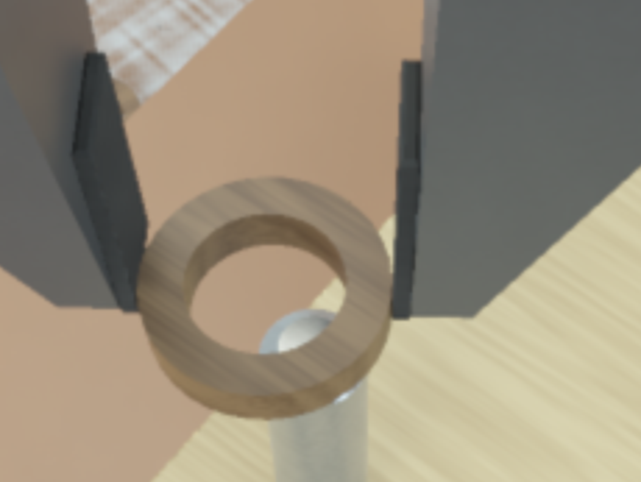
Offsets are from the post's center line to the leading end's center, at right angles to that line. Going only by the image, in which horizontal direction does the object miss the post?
Leftward
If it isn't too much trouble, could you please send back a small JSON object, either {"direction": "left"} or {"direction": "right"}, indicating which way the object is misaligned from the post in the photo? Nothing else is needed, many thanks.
{"direction": "left"}
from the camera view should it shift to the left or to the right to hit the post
to the right
